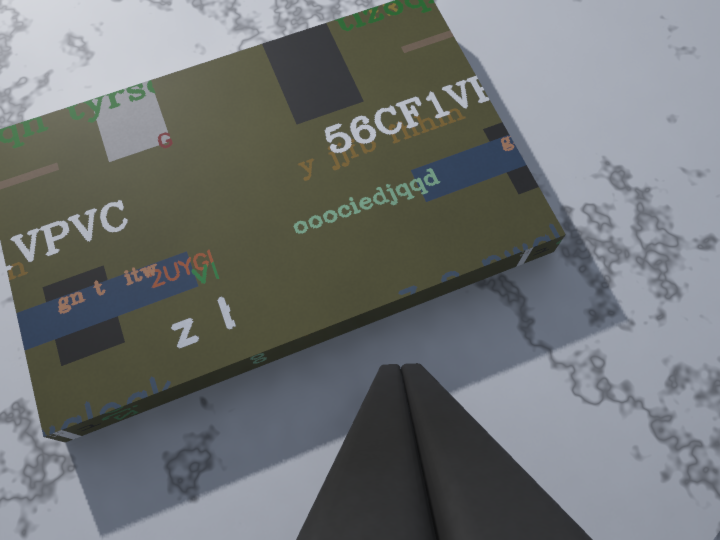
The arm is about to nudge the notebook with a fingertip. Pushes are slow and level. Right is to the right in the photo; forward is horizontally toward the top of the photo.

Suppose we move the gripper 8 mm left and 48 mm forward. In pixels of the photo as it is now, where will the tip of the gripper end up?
[371, 212]

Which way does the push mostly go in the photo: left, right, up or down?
up

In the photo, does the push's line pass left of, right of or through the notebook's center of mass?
Right of it

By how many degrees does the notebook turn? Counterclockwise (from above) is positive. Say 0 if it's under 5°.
16
